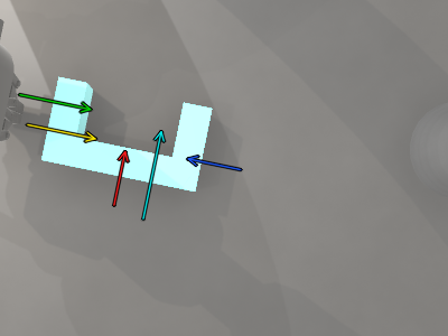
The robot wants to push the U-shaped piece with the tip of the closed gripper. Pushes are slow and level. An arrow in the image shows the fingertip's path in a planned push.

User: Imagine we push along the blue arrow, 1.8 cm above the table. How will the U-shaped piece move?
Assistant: It slides along with almost no turn.
